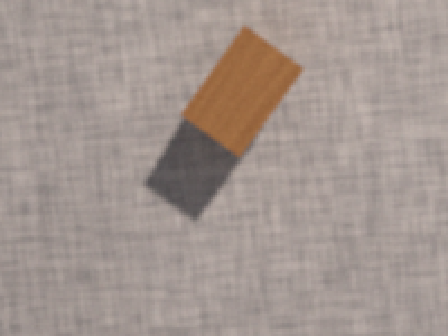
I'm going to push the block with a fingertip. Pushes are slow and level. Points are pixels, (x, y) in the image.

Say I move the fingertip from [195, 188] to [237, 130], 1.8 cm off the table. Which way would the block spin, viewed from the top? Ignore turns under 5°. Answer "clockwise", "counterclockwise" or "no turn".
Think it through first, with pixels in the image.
In the image, it goes mostly up.
The center of mass is at [242, 89].
The push's line passes right of the center of mass.
Pushing up, right of the center of mass, turns it counterclockwise.
Answer: counterclockwise
